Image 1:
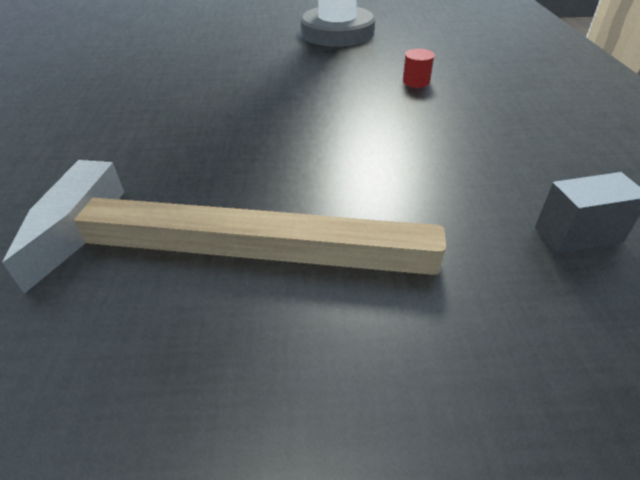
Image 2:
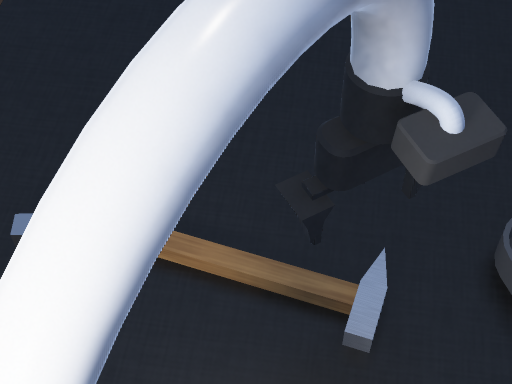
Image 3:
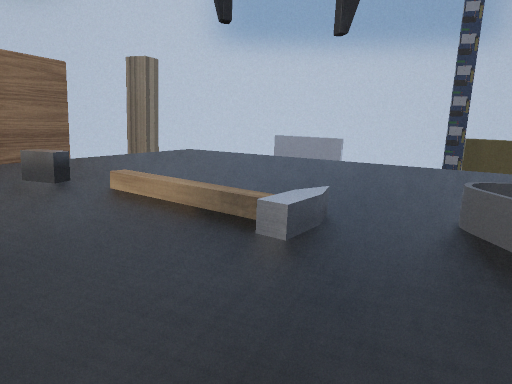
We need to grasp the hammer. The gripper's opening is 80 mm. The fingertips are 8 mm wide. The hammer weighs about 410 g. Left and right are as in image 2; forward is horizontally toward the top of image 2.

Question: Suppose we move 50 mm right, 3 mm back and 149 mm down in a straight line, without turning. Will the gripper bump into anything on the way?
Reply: Yes
